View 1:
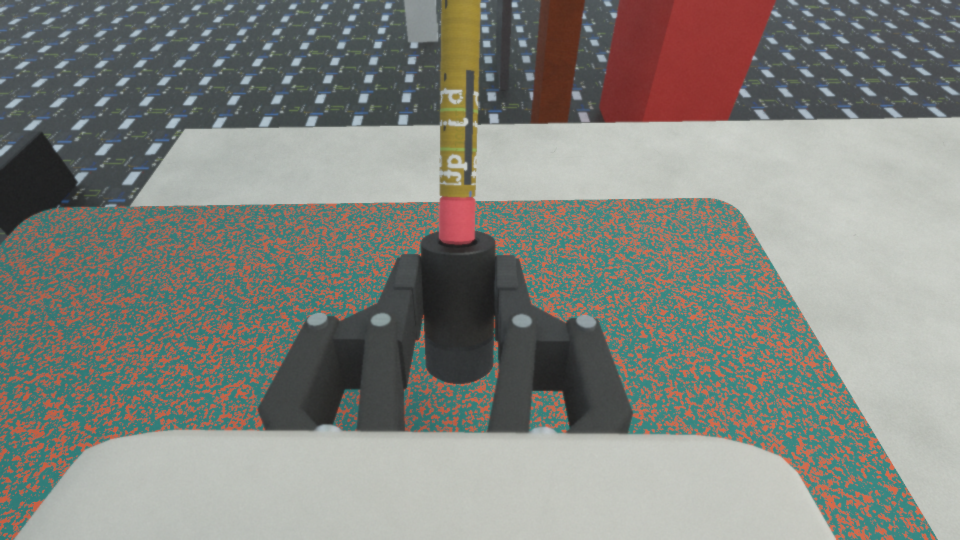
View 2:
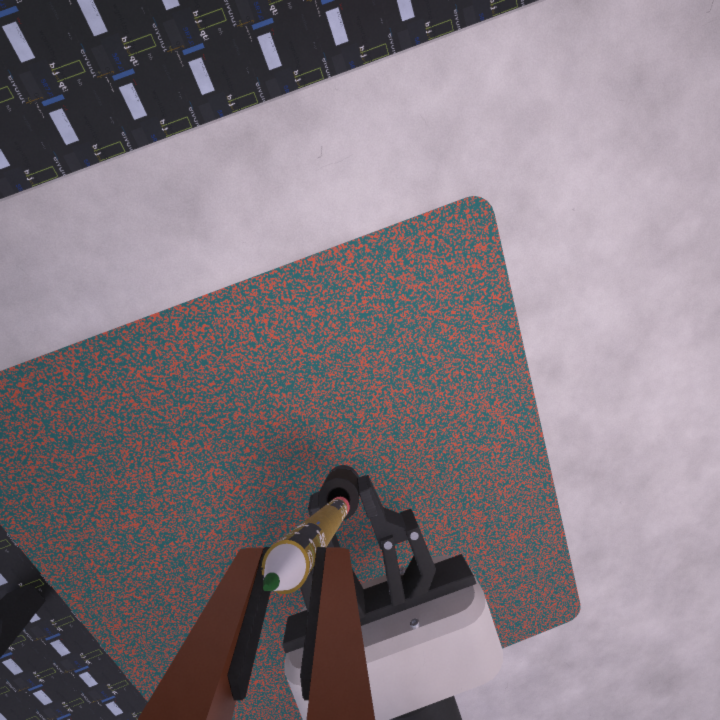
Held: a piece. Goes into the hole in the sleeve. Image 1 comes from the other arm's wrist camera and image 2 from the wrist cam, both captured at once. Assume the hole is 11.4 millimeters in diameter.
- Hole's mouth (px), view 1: (458, 240)
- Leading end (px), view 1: (456, 241)
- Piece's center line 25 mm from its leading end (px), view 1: (458, 150)
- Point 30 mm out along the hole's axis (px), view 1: (456, 133)
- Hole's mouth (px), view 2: (338, 499)
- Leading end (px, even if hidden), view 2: (340, 506)
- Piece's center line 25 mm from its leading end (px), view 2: (334, 512)
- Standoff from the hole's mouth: 0.8 mm
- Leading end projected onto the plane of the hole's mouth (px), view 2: (340, 506)
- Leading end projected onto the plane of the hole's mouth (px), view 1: (456, 244)

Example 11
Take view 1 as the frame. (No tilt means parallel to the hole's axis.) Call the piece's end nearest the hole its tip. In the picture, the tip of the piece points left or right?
left

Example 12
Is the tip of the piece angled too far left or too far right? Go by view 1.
Too far left

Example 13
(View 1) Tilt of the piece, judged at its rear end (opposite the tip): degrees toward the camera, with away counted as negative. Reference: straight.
-9°

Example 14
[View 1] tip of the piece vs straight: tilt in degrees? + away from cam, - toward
-9°

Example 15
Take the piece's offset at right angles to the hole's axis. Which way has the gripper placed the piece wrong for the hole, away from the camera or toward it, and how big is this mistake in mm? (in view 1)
Toward the camera, 3.6 mm.

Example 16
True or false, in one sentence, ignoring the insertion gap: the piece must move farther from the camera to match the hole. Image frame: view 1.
True, it must move farther from the camera.
